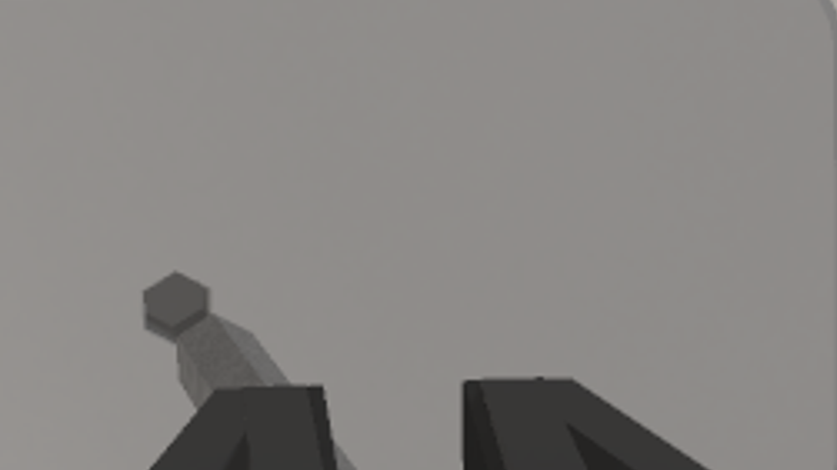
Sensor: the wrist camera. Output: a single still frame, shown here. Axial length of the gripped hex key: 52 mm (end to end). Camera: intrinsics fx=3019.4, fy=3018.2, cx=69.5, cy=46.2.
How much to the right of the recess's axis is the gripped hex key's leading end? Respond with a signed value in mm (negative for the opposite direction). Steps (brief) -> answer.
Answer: Tip at [213, 354], recess at [176, 309]
Gap along the axis ≈ 36.8 mm
Pushed straight in, it lands at [169, 211]
Its miss has a component of 7.9 px to the left
Scale that way ≈ 16.24 px/mm
Offset = 7.9 / 16.24 = 0.5 mm
Final answer: -0.5
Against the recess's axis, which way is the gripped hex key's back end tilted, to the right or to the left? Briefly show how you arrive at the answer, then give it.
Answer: Tip at [213, 354]
10 mm back along its center line: [247, 403]
If it were straight, that would be at [230, 406]
The difference has a component of 17.5 px to the right
At about 21.69 px/mm, that's 17.5 / 21.69 = 0.8 mm
Its back end leans asin(0.8 / 10) = 5° that way, so its tip points to the left
Final answer: Right
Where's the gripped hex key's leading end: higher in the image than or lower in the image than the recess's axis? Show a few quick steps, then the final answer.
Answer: Tip at [213, 354], recess at [176, 309]
Gap along the axis ≈ 36.8 mm
Pushed straight in, it lands at [169, 211]
Its miss has a component of 97.8 px toward the top of the picture
Scale that way ≈ 15.94 px/mm
Offset = 97.8 / 15.94 = 6.1 mm
Final answer: Higher
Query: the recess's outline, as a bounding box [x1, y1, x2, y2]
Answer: [144, 274, 209, 343]
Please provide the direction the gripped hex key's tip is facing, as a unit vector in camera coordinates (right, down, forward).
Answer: [-0.11, -0.12, 0.99]
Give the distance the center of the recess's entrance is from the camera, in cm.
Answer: 18.7 cm
